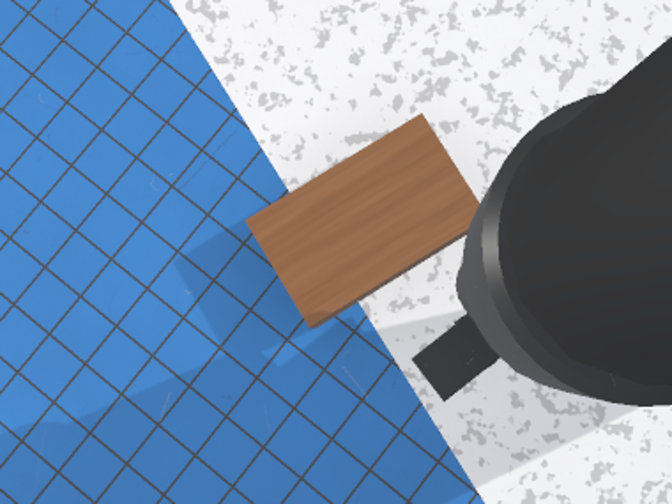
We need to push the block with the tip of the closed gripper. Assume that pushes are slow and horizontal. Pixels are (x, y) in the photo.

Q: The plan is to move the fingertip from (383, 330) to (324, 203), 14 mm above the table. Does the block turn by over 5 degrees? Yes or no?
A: Yes
